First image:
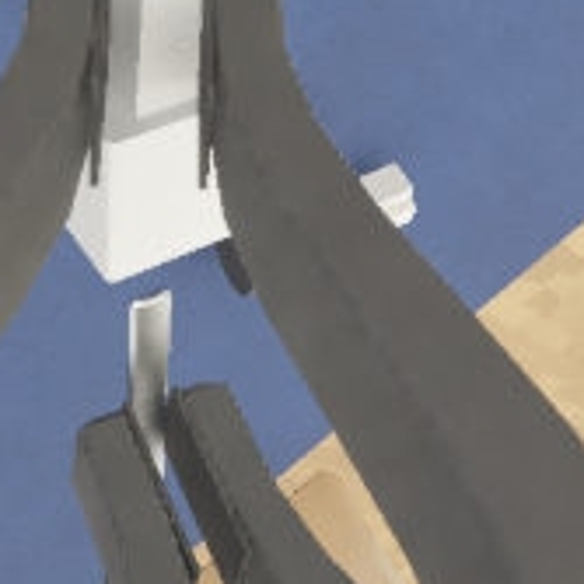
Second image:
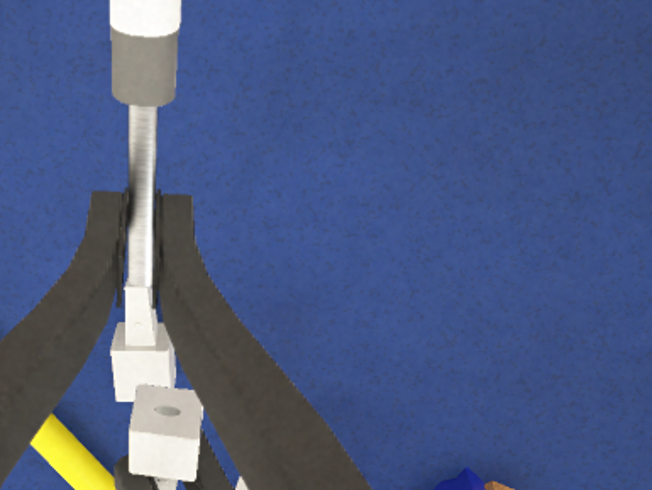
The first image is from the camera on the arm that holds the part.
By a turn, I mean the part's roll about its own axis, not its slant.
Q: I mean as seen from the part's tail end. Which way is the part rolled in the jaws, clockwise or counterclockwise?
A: counterclockwise

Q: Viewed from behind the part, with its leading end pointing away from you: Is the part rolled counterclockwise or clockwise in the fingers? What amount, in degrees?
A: 31° counterclockwise

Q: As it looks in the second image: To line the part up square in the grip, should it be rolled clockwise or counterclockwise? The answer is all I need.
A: counterclockwise
